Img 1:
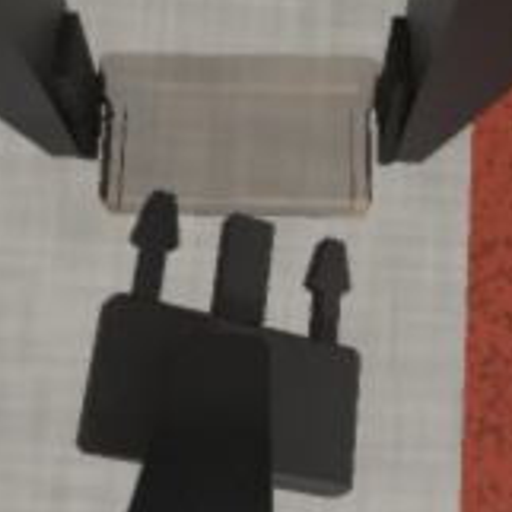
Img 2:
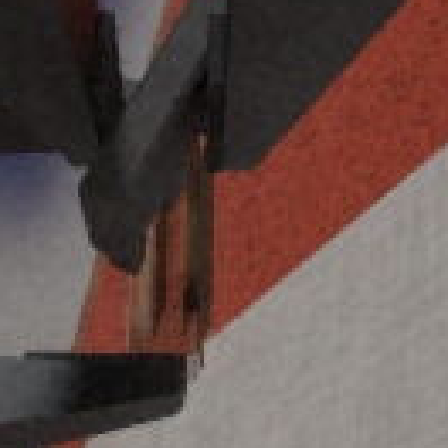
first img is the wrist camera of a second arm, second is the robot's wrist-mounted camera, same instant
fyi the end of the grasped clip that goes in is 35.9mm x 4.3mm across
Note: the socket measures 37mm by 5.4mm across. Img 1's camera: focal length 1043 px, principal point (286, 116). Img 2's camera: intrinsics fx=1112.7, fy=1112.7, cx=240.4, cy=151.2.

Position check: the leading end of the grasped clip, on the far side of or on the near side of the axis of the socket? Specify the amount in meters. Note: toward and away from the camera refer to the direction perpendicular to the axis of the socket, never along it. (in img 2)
Far side, 0.0013 m

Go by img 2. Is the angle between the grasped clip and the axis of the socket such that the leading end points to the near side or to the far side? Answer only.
Far side

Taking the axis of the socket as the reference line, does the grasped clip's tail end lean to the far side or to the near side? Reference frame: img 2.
Near side

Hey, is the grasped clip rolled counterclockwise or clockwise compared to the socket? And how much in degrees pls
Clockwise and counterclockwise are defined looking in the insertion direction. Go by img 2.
Clockwise, 24.9 degrees

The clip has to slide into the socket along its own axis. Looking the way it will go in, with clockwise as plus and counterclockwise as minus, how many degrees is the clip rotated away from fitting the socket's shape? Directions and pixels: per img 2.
+24.9°

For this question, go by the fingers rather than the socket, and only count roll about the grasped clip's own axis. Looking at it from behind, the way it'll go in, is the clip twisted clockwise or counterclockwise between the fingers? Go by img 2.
clockwise

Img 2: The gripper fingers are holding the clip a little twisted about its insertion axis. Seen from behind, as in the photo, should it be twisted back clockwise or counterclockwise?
Counterclockwise

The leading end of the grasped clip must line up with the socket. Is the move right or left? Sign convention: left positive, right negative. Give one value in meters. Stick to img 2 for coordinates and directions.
-0.0035

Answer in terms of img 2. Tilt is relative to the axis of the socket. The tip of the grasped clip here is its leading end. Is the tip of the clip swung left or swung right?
It's swung right.

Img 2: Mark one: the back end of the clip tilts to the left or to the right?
left
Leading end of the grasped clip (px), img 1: (248, 220)
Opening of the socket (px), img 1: (236, 208)
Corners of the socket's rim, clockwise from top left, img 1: (116, 202), (354, 205), (352, 214), (121, 211)
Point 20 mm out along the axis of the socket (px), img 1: (232, 336)
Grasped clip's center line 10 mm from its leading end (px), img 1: (241, 281)
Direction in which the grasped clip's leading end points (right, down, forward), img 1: [0.10, -0.87, 0.48]
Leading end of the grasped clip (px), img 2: (168, 192)
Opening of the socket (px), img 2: (183, 212)
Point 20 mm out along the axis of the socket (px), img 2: (202, 155)
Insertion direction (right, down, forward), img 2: [-0.19, 0.50, 0.84]
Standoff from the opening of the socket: 0.0027 m
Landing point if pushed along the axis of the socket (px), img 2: (166, 200)
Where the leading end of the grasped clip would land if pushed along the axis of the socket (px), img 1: (249, 203)

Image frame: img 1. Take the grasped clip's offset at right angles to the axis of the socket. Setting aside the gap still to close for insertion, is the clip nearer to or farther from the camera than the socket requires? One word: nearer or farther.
nearer

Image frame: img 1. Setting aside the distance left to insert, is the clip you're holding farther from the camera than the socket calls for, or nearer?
Nearer
